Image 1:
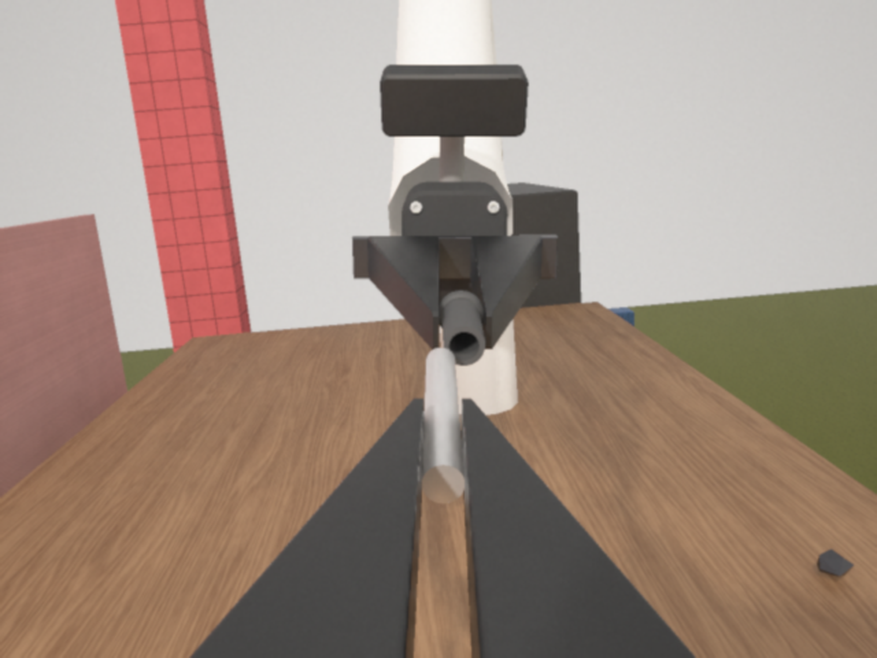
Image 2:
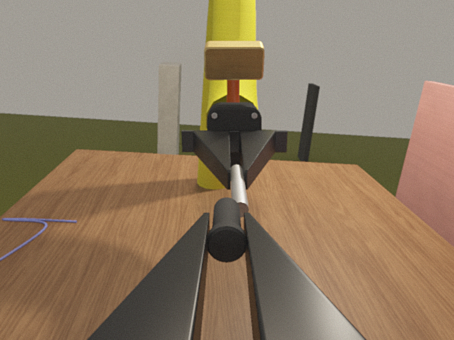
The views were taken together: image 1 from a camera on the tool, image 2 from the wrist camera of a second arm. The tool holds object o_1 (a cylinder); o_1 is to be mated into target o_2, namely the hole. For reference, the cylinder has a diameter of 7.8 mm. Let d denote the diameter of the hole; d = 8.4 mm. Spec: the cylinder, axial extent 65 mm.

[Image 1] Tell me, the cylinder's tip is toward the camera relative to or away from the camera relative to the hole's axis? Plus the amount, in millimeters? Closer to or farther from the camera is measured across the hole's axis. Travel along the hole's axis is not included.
2.1 mm away
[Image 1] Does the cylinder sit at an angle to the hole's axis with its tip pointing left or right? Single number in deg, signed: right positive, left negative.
-0.3
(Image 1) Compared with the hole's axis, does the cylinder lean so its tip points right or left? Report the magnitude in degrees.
0.3° left
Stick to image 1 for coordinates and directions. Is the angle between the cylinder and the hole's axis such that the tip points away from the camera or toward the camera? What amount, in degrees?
0.0°
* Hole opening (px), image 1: (464, 346)
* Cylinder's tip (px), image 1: (440, 361)
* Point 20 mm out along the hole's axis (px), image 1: (466, 372)
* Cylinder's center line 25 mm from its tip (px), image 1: (441, 398)
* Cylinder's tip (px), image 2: (240, 209)
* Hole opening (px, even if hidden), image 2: (226, 209)
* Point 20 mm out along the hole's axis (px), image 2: (226, 194)
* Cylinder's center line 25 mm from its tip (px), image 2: (238, 191)
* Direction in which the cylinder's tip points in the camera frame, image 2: [0.00, 0.27, -0.96]
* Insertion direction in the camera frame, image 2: [0.00, 0.27, -0.96]
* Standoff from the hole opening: 5.6 mm
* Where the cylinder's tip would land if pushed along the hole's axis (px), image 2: (240, 214)
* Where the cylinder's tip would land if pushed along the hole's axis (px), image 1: (440, 354)
